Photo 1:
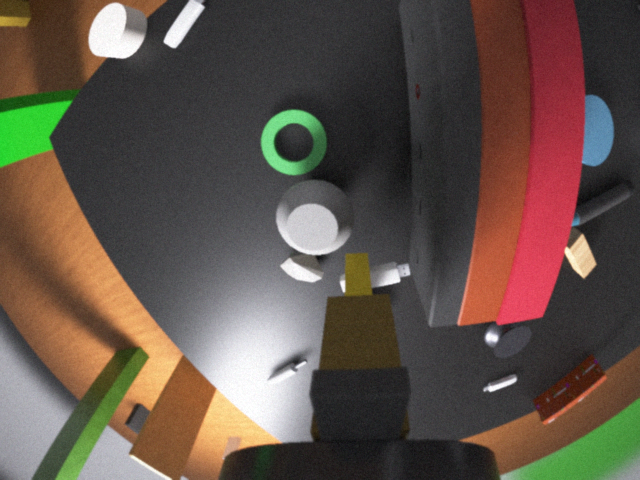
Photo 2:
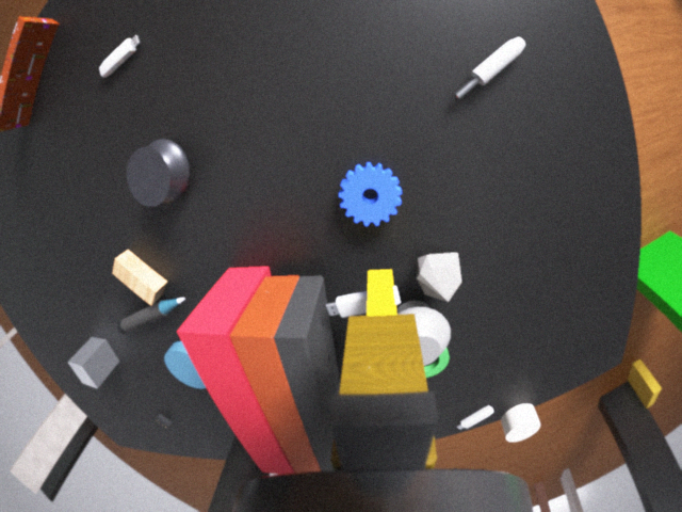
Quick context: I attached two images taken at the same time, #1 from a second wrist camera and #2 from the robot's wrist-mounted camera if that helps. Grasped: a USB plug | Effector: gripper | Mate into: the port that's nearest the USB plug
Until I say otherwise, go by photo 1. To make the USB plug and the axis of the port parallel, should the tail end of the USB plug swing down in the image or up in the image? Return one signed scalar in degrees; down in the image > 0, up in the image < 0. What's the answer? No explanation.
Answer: -10.3
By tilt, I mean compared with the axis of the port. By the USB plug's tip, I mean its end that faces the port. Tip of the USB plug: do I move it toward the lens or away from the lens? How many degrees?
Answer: Away from the lens, 6.2°
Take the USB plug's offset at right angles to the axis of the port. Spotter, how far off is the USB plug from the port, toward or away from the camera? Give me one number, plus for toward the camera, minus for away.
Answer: -6 mm
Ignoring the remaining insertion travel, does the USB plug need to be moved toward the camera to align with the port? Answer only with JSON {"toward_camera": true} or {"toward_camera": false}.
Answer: {"toward_camera": true}
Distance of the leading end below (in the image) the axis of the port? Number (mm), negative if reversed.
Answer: 6
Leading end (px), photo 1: (409, 268)
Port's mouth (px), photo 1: (417, 257)
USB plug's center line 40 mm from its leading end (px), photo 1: (344, 283)
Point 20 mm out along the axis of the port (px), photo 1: (383, 259)
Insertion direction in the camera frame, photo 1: [0.99, -0.05, -0.13]
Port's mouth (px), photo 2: (322, 323)
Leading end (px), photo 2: (328, 310)
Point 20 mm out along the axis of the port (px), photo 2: (356, 323)
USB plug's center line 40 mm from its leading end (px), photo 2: (395, 295)
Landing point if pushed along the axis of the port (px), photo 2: (321, 310)
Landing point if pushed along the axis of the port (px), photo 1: (416, 268)
